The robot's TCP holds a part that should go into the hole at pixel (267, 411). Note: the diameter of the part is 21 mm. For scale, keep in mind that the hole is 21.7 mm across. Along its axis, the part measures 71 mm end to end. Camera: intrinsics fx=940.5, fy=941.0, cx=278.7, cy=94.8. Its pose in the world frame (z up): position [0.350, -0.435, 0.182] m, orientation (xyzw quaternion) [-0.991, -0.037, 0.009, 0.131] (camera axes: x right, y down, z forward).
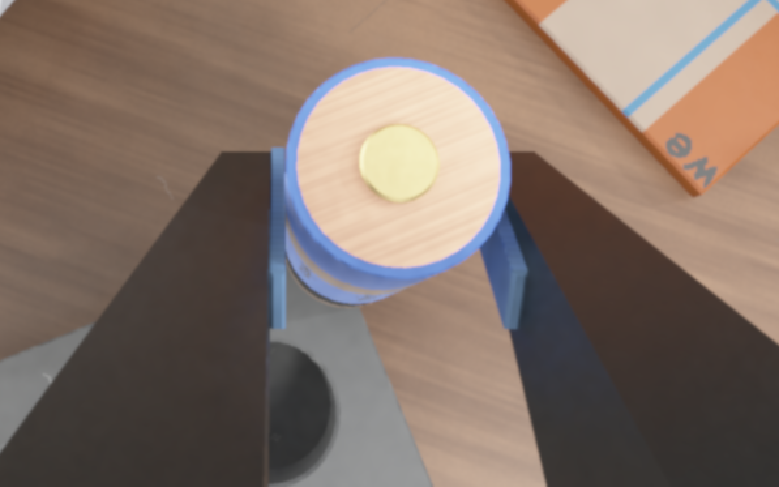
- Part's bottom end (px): (346, 242)
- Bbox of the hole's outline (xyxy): [199, 340, 336, 484]
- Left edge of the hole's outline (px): (199, 411)
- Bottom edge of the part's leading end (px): (347, 307)
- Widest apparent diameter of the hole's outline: 144 px
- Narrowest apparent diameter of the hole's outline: 136 px
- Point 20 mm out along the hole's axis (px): (265, 421)
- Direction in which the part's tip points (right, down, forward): [0.00, 0.26, 0.97]

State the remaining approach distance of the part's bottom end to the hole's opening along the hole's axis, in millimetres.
Can't tell exactly when looking along the axis: about 0 to 12 mm. A side view would settle it.
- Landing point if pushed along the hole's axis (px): (346, 243)
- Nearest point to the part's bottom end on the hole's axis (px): (267, 411)
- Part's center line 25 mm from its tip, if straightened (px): (357, 223)

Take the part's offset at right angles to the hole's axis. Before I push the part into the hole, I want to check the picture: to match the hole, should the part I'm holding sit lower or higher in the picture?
lower

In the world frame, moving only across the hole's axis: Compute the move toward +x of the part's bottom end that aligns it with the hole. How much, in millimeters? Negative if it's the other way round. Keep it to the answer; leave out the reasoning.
-10.8

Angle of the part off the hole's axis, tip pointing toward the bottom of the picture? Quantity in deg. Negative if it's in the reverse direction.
0

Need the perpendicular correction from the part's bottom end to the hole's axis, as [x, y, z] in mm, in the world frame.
[-10.8, -27.3, 0.0]

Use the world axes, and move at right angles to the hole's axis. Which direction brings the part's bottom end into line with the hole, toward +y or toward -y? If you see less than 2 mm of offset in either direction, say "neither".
-y

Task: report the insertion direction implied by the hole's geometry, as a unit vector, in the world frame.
[0.00, 0.00, -1.00]
